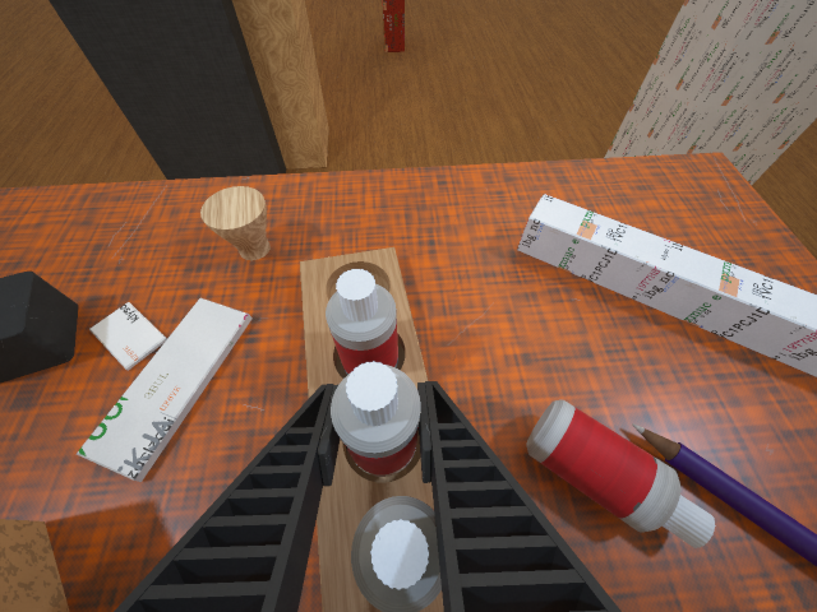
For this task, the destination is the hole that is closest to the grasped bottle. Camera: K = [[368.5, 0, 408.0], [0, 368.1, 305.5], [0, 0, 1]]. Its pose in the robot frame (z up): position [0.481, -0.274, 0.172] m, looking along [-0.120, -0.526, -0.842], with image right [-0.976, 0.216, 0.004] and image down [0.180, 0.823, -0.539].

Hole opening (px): (383, 437)
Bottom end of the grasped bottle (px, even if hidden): (383, 441)
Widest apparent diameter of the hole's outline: 85 px
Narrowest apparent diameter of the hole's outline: 81 px
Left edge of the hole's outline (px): (342, 437)
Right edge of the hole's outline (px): (424, 437)
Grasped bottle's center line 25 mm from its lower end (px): (379, 421)
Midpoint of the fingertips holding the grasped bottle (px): (380, 398)
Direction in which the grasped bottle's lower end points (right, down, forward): [-0.01, 0.54, 0.84]
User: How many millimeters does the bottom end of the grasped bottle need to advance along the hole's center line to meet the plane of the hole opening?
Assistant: Unclear when looking along the axis: probably 0 to 11 mm. A look from the side would help.
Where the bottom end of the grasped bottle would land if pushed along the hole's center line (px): (383, 442)
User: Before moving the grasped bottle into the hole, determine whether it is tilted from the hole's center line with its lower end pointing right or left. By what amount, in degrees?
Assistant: 0°
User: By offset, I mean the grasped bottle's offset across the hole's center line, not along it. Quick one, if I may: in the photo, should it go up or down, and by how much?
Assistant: Up, 2 mm
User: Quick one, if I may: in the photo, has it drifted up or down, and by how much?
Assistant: Down, 2 mm
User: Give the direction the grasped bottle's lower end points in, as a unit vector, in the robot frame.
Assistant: [0.00, 0.00, -1.00]
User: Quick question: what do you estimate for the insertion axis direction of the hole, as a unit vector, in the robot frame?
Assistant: [0.00, 0.00, -1.00]
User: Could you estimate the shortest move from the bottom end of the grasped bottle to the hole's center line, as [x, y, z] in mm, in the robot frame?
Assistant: [-0.3, -1.6, 0.0]
